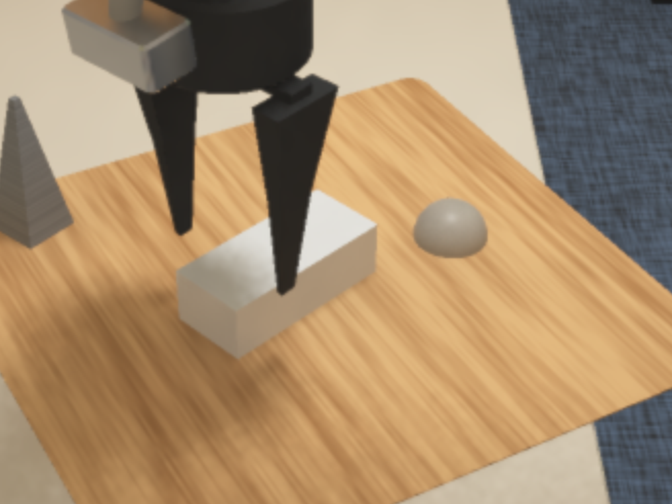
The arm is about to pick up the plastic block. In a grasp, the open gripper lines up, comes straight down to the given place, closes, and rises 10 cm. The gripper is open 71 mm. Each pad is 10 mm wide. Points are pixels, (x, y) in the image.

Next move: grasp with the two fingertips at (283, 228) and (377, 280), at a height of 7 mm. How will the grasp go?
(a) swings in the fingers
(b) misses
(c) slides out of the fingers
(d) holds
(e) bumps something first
d
